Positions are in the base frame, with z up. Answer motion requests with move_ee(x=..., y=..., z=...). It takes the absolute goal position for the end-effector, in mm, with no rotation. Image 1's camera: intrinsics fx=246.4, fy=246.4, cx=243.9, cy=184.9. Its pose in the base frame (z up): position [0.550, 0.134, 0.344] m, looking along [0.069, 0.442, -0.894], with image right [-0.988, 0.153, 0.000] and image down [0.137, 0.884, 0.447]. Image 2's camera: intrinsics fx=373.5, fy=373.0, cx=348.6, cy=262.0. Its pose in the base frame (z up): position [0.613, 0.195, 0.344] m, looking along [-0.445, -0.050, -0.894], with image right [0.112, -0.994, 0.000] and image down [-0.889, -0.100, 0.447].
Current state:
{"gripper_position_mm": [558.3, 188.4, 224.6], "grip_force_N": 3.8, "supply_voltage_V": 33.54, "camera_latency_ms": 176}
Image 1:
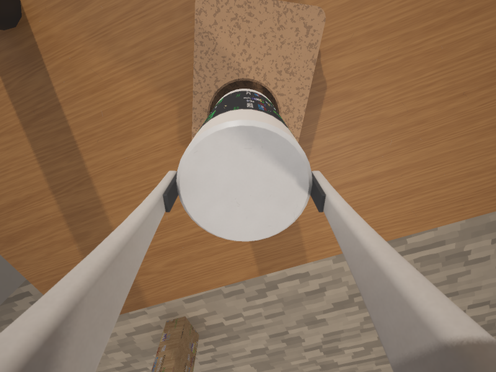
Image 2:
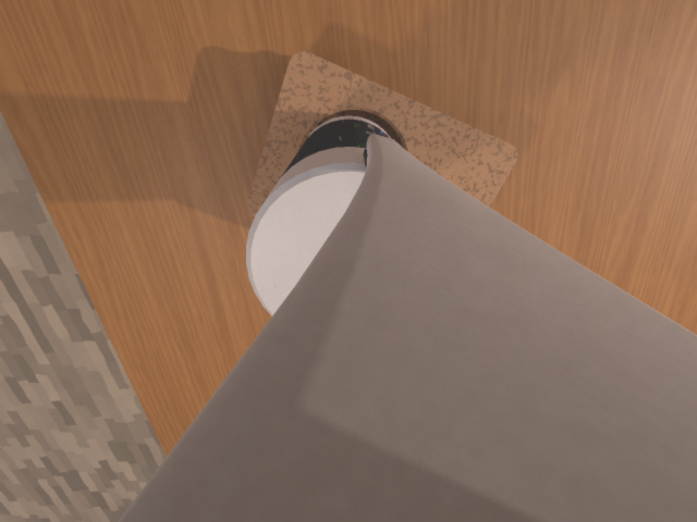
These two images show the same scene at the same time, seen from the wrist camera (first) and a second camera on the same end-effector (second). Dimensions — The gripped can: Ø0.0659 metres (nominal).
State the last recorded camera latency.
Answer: 176 ms
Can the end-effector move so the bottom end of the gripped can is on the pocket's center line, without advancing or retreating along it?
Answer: move_ee(x=558.0, y=185.3, z=224.6)
